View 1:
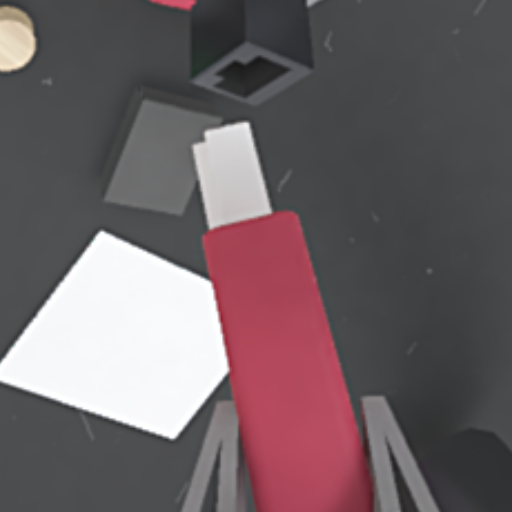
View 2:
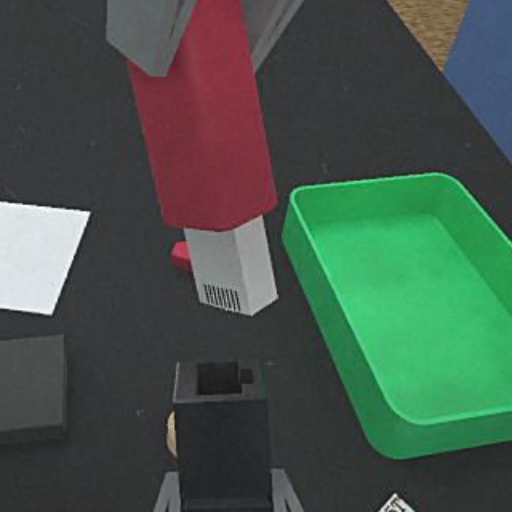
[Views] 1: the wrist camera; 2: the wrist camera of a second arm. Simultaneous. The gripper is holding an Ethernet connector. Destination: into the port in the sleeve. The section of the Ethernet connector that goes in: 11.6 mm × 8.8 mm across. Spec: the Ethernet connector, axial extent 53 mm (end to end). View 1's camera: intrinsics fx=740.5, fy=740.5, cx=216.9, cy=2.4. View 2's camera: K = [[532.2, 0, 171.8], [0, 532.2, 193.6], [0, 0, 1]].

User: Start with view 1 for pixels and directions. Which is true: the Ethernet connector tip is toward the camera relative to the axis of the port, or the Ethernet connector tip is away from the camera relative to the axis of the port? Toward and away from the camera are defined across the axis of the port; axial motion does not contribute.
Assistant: toward
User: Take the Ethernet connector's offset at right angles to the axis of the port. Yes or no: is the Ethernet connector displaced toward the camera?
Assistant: Yes
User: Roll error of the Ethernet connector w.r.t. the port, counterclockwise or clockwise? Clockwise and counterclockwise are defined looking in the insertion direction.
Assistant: counterclockwise
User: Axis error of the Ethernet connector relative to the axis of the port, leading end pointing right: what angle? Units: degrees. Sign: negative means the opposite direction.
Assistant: -11
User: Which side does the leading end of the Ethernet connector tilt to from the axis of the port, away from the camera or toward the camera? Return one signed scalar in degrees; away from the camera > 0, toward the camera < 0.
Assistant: +1
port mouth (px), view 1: [251, 78]
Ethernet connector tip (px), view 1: [229, 142]
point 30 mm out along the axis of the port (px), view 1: [259, 261]
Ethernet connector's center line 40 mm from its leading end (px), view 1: [298, 435]
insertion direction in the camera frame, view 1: [-0.01, -0.81, 0.59]
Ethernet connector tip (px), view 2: [238, 301]
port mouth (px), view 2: [218, 377]
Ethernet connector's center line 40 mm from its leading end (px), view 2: [187, 58]
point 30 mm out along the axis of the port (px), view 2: [206, 198]
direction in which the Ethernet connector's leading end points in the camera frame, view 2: [0.22, 0.95, 0.21]
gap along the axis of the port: 12.4 mm
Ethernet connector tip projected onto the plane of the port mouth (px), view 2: [242, 373]
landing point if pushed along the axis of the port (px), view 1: [227, 73]
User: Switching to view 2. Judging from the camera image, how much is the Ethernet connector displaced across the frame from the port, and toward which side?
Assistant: 4.1 mm toward the right
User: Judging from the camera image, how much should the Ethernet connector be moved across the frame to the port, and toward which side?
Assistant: 4.1 mm toward the left
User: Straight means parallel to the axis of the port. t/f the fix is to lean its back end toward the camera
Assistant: false
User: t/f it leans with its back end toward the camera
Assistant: true
